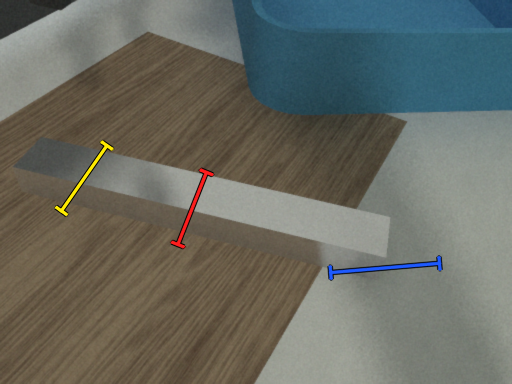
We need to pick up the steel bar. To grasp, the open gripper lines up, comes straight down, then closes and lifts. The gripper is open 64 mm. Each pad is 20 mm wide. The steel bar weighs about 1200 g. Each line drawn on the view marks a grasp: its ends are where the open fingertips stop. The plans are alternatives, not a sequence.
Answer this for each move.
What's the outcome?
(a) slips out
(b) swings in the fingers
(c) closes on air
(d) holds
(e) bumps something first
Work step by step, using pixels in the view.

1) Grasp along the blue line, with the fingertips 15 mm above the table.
Open fingertips: [330, 272] and [439, 263]
Way in: clear.
The fingers overlap it by 7 mm from their tips.
They meet a corner or a slope.
That's too steep for friction to hold.
Answer: a

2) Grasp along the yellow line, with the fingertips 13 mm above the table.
Open fingertips: [61, 210] and [106, 145]
Way in: clear.
The fingers overlap it by 9 mm from their tips.
Width at the pads: 32 mm
Once gripped, the pads press on it head-on.
Weight: about 1200 g
Center of mass: [198, 203], 76 mm horizontally from the middle of where it's gripped
That's more twist than the pads can resist.
Answer: b
